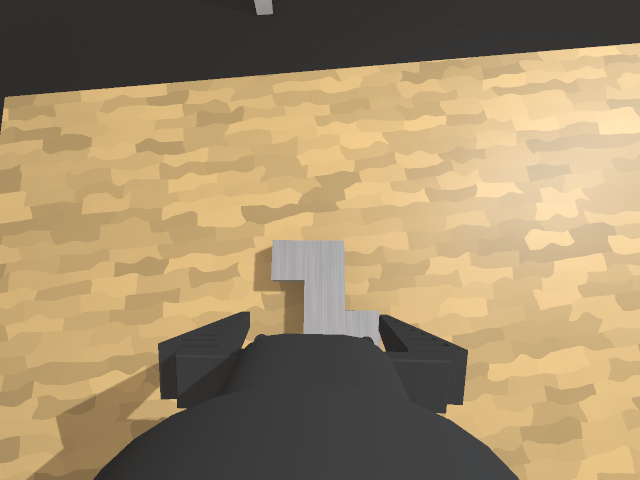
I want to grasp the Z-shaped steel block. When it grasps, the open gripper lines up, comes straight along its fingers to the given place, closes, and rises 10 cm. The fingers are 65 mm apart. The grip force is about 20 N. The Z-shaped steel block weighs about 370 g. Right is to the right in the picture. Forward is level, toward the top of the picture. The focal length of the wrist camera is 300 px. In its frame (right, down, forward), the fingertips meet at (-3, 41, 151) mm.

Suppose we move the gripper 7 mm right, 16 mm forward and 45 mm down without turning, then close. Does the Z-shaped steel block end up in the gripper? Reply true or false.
true

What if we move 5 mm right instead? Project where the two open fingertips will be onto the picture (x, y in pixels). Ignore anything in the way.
(260, 319) and (389, 322)

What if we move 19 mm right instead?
(288, 319) and (416, 322)
